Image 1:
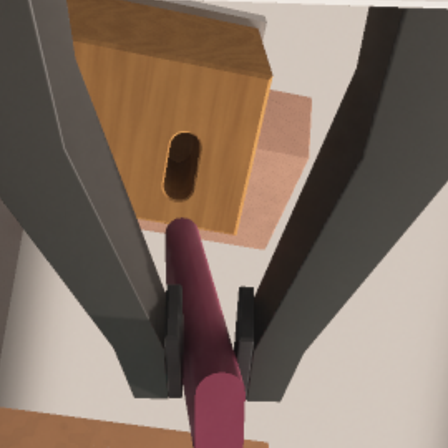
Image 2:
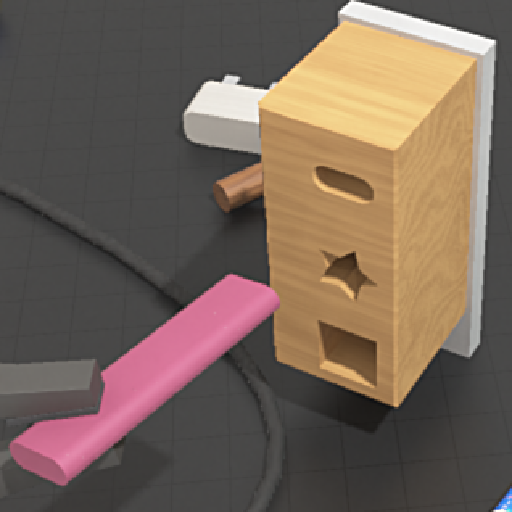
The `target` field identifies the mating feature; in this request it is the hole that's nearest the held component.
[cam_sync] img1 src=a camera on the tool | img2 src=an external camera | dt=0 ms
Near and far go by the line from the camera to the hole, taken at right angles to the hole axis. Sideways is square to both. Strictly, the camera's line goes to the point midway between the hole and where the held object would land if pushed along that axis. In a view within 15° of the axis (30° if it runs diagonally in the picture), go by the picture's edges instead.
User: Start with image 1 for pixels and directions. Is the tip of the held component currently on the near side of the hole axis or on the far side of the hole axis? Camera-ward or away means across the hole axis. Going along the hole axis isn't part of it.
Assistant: far side

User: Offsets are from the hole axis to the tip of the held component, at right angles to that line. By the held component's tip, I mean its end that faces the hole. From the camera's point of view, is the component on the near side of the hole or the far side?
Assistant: The far side.

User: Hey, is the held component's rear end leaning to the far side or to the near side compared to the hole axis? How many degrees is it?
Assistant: 7° to the near side

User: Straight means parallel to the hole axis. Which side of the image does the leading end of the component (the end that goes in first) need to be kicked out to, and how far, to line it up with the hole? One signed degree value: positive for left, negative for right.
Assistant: -4°

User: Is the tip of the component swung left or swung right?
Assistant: It's swung left.

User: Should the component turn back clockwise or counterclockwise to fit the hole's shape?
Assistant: clockwise

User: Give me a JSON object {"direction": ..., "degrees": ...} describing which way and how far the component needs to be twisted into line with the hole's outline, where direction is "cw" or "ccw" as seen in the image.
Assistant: {"direction": "cw", "degrees": 10}

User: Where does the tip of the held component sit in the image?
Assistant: (182, 257)

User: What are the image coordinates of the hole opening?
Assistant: (181, 167)

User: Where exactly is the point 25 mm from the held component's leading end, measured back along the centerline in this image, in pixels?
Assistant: (191, 299)

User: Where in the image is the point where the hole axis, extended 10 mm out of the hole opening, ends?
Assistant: (181, 181)

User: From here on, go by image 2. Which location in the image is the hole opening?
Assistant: (343, 184)

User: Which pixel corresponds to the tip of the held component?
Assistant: (252, 292)

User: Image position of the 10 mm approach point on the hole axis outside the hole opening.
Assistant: (325, 203)

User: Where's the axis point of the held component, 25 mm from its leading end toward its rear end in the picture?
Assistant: (188, 343)

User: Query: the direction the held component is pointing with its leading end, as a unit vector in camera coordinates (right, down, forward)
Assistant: [0.55, -0.45, 0.70]

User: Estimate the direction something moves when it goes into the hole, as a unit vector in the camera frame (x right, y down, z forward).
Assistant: [0.44, -0.54, 0.72]

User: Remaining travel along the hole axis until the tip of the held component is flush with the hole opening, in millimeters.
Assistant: 51.9 mm

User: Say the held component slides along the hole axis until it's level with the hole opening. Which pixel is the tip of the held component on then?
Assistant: (348, 186)

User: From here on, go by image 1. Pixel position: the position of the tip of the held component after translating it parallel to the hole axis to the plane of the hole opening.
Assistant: (181, 173)

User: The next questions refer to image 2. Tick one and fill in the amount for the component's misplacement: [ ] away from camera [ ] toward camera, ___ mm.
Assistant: Toward camera, 1.0 mm
